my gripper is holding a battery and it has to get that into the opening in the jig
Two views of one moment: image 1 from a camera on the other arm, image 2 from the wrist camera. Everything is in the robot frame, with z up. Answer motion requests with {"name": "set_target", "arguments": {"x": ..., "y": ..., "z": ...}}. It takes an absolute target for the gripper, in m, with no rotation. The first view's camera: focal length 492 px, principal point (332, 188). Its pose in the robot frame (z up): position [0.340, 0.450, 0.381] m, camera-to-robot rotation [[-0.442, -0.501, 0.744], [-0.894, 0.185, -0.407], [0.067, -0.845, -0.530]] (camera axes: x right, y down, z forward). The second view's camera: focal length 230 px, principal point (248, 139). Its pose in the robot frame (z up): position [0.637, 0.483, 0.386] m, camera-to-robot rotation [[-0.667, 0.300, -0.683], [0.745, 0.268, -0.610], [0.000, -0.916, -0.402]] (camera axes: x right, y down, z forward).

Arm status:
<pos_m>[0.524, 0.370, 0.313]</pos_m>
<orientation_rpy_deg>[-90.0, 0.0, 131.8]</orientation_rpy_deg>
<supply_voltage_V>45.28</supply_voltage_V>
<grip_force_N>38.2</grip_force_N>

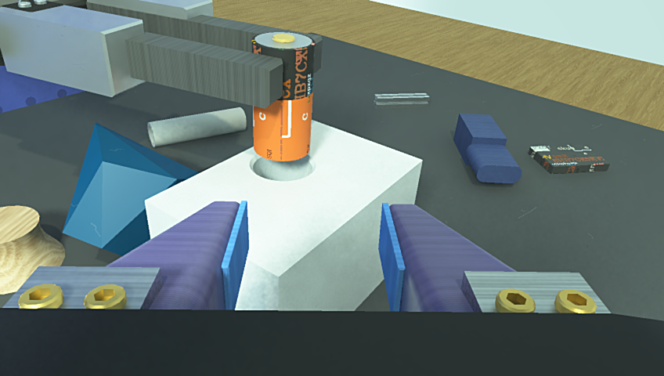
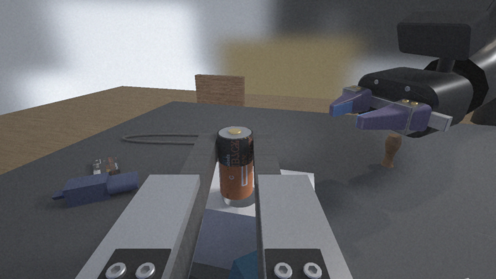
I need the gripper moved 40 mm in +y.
{"name": "set_target", "arguments": {"x": 0.524, "y": 0.410, "z": 0.313}}
